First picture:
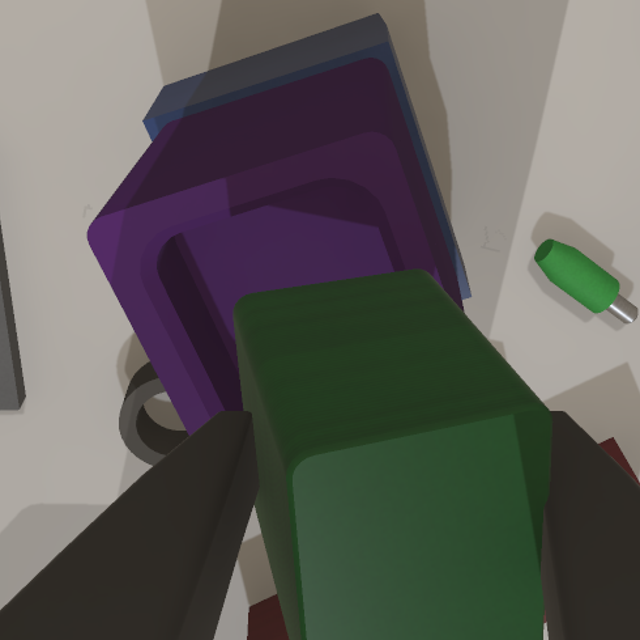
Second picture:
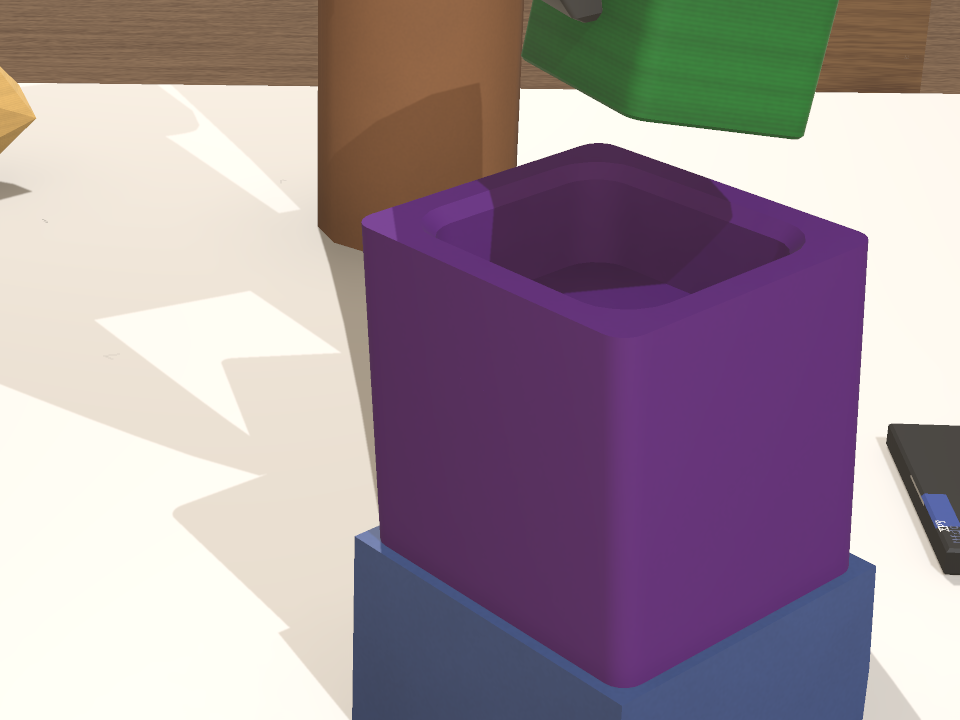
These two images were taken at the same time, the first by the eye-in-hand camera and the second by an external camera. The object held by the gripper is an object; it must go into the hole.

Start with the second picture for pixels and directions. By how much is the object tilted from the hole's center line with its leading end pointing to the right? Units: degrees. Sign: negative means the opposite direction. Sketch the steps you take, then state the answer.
Leading end at x=657, y=97
10 mm back along its center line: x=674, y=24
If it were straight, that would be at x=658, y=25
The difference has a component of 16.7 px to the right
At about 7.58 px/mm, that's 16.7 / 7.58 = 2.2 mm
Its tail end leans asin(2.2 / 10) = 13° that way, so its leading end points to the left
Final answer: -13

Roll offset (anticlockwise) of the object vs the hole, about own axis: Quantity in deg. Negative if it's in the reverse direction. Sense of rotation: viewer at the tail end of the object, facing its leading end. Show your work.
Across its leading end, its midline runs from x=571, y=86 to x=739, y=108
Matched to the hole, that would run from x=588, y=94 to x=722, y=100
So it's rolled about 17° clockwise
Final answer: -17

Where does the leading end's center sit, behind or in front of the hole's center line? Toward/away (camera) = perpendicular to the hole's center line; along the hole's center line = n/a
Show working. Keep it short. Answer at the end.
The second picture: leading end at x=657, y=97, hole at x=609, y=229
The first picture: leading end at x=342, y=393, hole at x=299, y=333
Let g be the gap along the axis, d the offset away from the second picture's camera, and s the offset to the right in the second picture
s ≈ 6.3 mm
In the second picture it looks 17.6 mm out along the axis: 0.93 g + 0.38 d = 17.6
In the first picture it looks 7.6 mm out along the axis: 0.49 g - 0.84 d + 0.24 s = 7.6
Solving: g = 17.7 mm, d = 3.1 mm
Final answer: Behind

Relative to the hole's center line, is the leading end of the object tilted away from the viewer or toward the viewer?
Toward

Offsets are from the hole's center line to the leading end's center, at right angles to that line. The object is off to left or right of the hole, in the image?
Right
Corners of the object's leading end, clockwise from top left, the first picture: x=234, y=297, x=429, y=268, x=432, y=474, x=258, y=513
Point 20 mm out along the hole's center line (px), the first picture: x=289, y=404
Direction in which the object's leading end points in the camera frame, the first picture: [-0.34, -0.36, 0.87]
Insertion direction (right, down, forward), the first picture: [-0.08, -0.42, 0.90]
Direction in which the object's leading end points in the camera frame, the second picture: [-0.20, 0.93, 0.30]
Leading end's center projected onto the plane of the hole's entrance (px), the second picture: x=656, y=220
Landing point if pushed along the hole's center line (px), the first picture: x=345, y=332

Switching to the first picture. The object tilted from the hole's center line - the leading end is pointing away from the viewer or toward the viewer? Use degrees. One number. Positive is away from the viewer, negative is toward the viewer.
4

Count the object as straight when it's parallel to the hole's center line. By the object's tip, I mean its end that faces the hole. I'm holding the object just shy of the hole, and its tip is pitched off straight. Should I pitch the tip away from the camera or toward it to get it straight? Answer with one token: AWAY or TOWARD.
TOWARD
